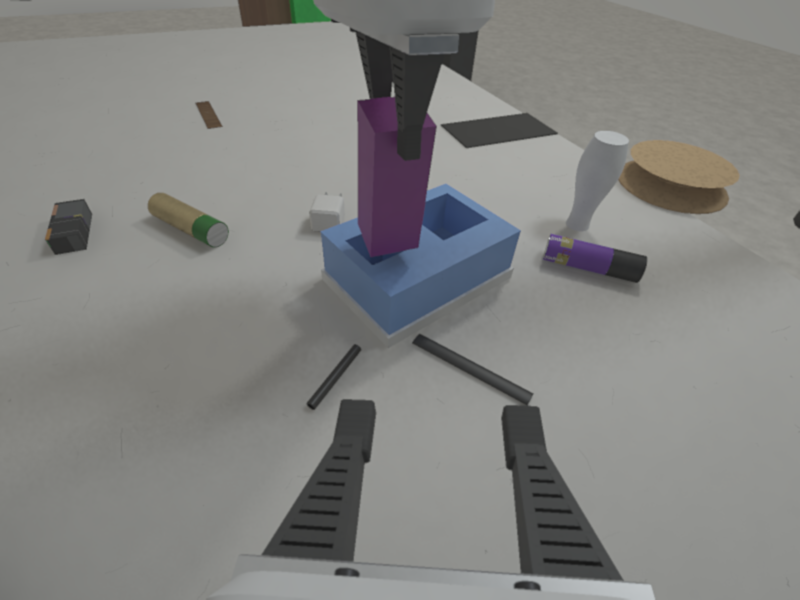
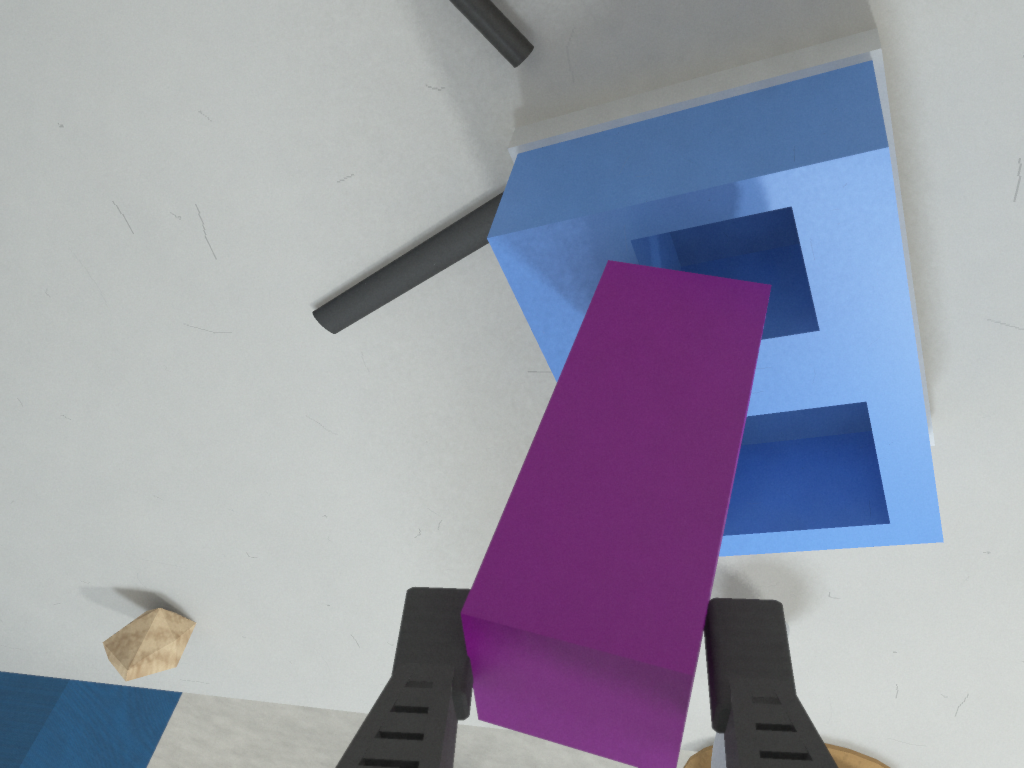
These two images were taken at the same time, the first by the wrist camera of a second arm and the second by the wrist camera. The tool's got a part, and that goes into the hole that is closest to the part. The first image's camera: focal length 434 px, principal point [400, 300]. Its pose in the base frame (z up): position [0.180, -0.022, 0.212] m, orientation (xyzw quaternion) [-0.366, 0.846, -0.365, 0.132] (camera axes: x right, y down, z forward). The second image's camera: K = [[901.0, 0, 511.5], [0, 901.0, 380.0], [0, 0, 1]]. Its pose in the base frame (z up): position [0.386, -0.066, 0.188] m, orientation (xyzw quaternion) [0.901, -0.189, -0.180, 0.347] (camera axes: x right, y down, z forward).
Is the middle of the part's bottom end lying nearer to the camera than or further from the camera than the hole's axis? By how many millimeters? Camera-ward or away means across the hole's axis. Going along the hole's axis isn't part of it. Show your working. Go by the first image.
The first image: tip at [387, 235], hole at [378, 244]
The second image: tip at [681, 333], hole at [726, 286]
Let g be the gap along the axis, d the offset away from the first image's camera, and s the offset to the right in the first image
s ≈ 5.7 mm
In the first image it looks 5.3 mm out along the axis: 0.8 g + 0.6 d - 0.01 s = 5.3
In the second image it looks -8.2 mm across the axis (right is positive): 0.92 d - 0.38 s = -8.2
Solving: g = 11.6 mm, d = -6.6 mm
Answer: nearer, 6.6 mm
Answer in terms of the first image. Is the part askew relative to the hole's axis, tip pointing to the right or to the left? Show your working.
Tip at [387, 235]
50 mm back along its center line: [392, 164]
If it were straight, that would be at [389, 158]
The difference has a component of 2.8 px to the right
At about 1.9 px/mm, that's 2.8 / 1.9 = 1.5 mm
Its back end leans asin(1.5 / 50) = 2° that way, so its tip points to the left
Answer: left
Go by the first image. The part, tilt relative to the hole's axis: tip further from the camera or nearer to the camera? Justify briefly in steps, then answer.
If it were straight, the part would be seen about 54° from end-on
It's seen about 47° from end-on
Its back end leans 54 - 47 = 7° nearer to the camera, so its tip points further from the camera
Answer: further
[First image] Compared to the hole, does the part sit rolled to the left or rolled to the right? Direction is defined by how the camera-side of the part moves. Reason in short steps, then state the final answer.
Across its tip, its midline runs from [363, 239] to [410, 231]
Matched to the hole, that would run from [367, 245] to [406, 226]
So it's rolled about 19° to the left
Answer: left
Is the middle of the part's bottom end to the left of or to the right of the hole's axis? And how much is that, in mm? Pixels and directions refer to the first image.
right, 5.7 mm
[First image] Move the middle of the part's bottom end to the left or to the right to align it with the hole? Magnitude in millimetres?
left, 5.7 mm
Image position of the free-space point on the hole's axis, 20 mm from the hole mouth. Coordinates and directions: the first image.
[378, 217]
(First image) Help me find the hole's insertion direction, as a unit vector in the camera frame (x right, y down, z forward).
[-0.04, 0.71, 0.70]
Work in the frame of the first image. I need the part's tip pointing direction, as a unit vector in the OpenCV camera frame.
[-0.08, 0.62, 0.78]
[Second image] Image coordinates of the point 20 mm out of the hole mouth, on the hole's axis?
[723, 353]
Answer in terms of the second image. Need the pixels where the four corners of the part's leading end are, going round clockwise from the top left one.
[608, 260], [771, 284], [749, 402], [604, 375]
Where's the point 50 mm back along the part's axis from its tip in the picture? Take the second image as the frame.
[621, 536]
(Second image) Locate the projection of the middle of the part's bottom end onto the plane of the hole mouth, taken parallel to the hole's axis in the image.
[685, 296]
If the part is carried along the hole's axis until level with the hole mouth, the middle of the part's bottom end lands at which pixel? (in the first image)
[387, 250]
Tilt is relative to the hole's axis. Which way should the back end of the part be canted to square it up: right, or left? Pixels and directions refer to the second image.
It should be canted right.
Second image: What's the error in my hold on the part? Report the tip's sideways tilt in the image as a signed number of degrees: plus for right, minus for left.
7°
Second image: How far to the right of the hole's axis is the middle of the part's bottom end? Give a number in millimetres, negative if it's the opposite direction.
-8.1
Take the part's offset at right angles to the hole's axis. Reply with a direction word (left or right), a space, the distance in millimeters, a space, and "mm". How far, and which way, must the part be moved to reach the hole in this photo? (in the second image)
right 8.1 mm
